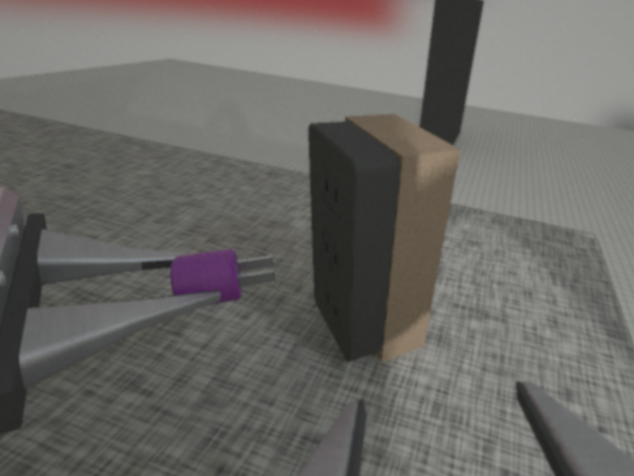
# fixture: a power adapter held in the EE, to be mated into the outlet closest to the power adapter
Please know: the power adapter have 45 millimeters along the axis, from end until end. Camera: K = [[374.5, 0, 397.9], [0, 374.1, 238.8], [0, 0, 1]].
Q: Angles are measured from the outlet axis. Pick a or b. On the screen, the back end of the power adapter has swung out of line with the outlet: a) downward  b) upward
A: b
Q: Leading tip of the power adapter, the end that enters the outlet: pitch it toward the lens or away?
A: Away
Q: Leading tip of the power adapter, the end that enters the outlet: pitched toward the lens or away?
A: Toward the lens
